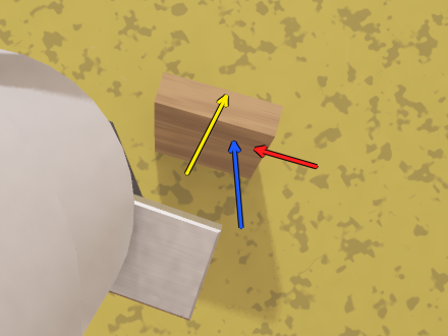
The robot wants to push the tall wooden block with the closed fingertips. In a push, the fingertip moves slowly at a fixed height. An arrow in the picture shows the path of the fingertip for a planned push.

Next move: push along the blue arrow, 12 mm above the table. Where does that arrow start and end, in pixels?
From (241, 227) to (233, 142)

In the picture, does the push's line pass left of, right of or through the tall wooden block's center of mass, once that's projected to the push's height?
Right of it

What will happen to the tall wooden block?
It slides, and turns counterclockwise by about 35° (seen from above).
